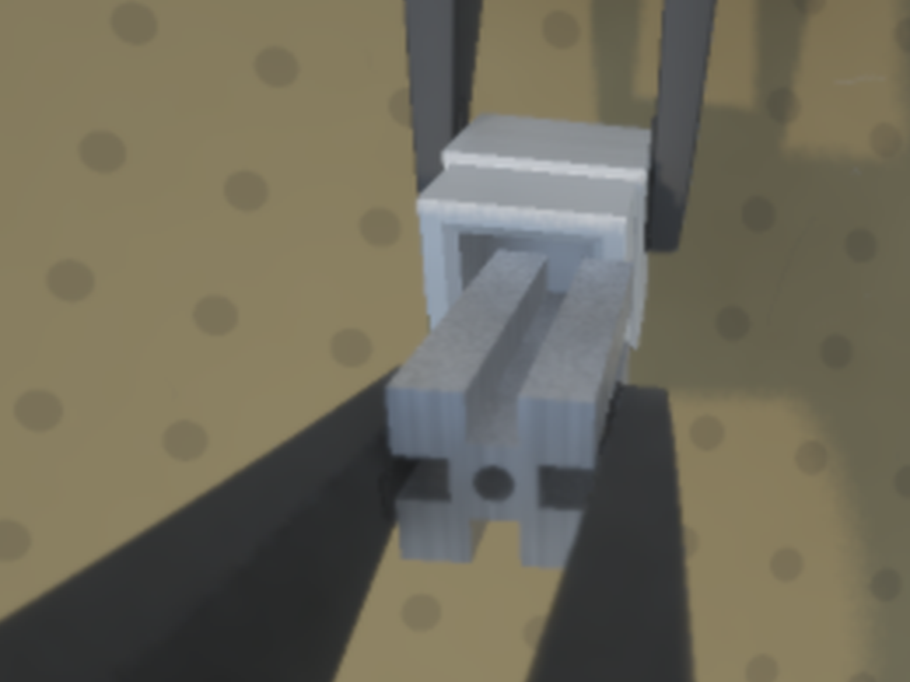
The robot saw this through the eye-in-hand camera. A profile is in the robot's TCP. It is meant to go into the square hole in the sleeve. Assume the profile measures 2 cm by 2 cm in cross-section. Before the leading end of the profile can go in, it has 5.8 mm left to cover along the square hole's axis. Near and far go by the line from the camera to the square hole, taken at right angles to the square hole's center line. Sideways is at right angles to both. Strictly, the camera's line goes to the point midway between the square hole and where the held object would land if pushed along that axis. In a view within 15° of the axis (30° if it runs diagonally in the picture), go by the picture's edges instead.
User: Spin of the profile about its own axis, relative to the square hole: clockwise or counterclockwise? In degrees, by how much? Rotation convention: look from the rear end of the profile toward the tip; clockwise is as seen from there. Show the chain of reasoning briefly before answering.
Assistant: Across its tip, its midline runs from (499, 314) to (630, 325)
Matched to the square hole, that would run from (499, 314) to (630, 325)
So it's rolled about 0°
Final answer: 0°

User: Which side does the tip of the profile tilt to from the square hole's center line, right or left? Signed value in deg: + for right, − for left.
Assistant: 2

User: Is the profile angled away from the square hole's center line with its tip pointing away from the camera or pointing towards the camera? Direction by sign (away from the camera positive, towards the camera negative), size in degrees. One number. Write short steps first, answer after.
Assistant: If it were straight, the profile would be seen about 25° from end-on
It's seen about 21° from end-on
Its rear end leans 25 - 21 = 4° towards the camera, so its tip points away from the camera
Final answer: 4

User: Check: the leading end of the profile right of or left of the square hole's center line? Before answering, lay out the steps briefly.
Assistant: Tip at (565, 319), square hole at (525, 304)
Gap along the axis ≈ 5.8 mm
Pushed straight in, it lands at (570, 305)
Its miss has a component of 42.1 px right
Scale that way ≈ 6.49 px/mm
Offset = 42.1 / 6.49 = 6.5 mm
Final answer: right
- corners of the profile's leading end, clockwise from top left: (497, 250), (633, 262), (627, 384), (500, 374)
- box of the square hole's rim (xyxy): [455, 236, 591, 367]
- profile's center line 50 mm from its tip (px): (497, 475)
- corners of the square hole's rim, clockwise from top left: (455, 236), (591, 248), (589, 367), (463, 357)
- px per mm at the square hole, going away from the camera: 5.7
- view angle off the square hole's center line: 25°
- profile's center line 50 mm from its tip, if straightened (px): (503, 510)
